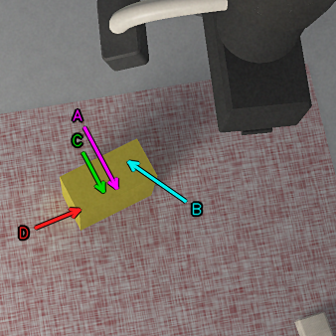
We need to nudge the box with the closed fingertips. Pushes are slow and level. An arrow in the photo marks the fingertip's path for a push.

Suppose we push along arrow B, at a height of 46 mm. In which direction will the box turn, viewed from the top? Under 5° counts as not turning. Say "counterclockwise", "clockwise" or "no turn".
counterclockwise
